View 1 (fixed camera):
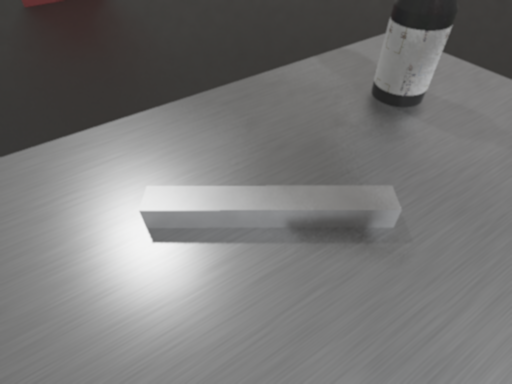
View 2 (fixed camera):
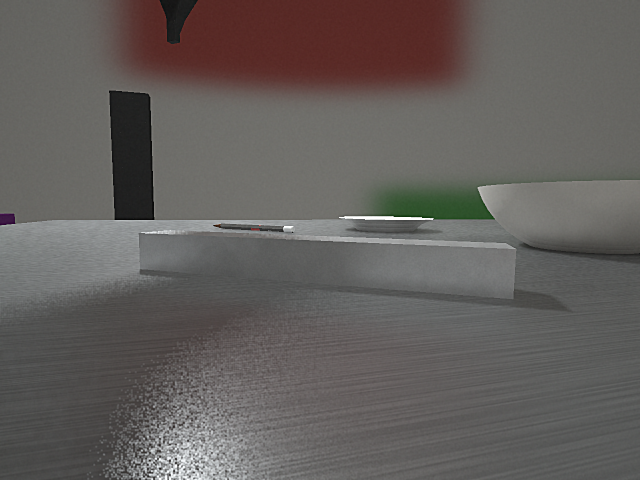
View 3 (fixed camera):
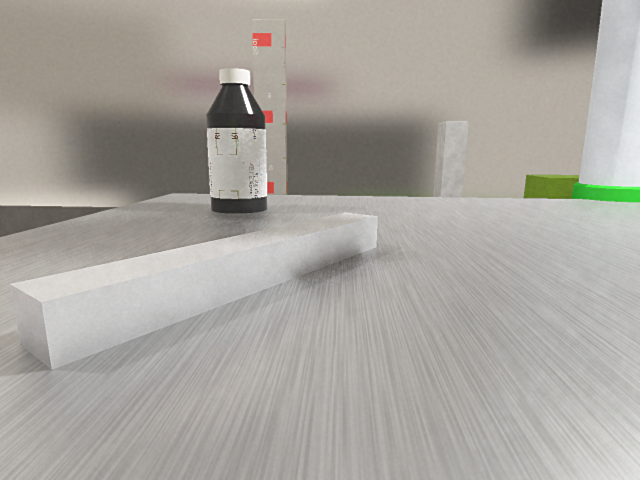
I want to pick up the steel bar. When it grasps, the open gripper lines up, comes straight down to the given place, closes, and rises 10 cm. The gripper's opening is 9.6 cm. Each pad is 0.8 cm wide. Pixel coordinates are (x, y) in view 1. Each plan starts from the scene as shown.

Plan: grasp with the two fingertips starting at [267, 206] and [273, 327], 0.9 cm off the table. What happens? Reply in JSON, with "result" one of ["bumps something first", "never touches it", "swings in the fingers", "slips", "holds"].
{"result": "bumps something first"}

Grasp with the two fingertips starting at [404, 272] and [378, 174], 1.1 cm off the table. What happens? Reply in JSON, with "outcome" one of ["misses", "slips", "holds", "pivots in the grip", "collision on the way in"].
{"outcome": "pivots in the grip"}

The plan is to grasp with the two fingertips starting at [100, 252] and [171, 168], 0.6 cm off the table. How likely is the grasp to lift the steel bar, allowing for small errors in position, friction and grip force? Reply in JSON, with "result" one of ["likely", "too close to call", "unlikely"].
{"result": "unlikely"}

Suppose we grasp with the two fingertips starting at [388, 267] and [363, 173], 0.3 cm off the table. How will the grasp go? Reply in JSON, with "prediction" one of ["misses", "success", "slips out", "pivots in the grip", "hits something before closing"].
{"prediction": "pivots in the grip"}

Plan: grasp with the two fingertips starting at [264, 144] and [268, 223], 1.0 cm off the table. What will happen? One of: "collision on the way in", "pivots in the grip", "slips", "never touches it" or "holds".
holds

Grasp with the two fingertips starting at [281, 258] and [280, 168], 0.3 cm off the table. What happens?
It's held firmly, and lifts cleanly.

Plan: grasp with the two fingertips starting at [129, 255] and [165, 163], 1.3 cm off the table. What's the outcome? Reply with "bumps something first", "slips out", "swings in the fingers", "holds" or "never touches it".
swings in the fingers
